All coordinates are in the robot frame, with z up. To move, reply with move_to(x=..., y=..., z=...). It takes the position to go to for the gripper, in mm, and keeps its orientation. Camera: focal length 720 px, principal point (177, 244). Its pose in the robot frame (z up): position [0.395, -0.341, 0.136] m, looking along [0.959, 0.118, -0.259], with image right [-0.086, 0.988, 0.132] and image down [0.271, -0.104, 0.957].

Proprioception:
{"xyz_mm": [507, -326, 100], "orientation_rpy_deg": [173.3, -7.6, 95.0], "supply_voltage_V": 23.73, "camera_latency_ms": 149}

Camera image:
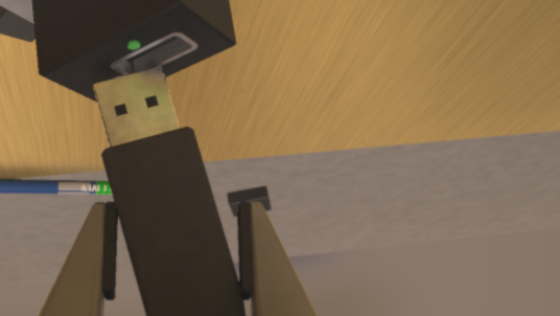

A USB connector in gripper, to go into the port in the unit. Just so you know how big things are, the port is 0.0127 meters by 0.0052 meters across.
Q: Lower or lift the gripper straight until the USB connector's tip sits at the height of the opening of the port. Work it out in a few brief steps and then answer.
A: Now at [507, -326, 100]
Move by [0, 0, -1]
x: 507 + 0 = 507
y: -326 + 0 = -326
z: 100 - 1 = 99
Answer: move_to(x=507, y=-326, z=99)
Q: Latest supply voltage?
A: 23.73 V
